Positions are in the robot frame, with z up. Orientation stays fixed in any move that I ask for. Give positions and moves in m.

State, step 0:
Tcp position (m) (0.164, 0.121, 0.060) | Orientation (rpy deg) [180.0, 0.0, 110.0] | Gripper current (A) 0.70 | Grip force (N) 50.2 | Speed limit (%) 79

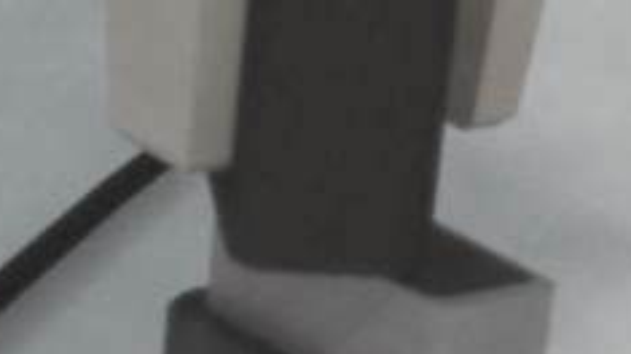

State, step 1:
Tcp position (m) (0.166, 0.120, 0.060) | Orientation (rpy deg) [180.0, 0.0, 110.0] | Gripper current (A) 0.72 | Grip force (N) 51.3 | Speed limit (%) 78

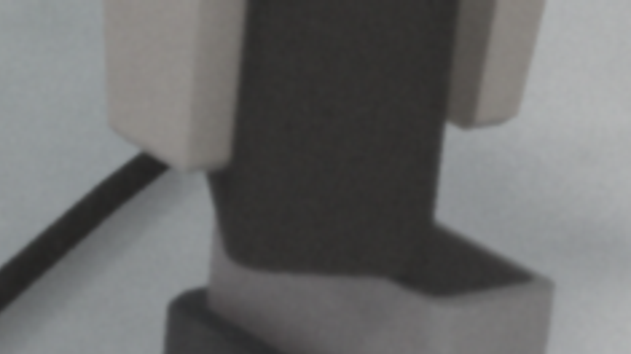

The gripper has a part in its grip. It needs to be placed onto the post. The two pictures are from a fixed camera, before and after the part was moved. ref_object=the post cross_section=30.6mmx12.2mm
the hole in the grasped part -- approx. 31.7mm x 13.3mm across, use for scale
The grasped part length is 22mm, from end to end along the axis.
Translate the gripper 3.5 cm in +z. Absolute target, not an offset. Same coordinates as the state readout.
(0.166, 0.120, 0.095)
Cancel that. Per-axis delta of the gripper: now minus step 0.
(0.002, -0.001, 0.000)
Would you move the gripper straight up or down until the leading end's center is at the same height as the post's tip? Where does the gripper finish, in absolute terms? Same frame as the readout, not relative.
(0.166, 0.120, 0.058)
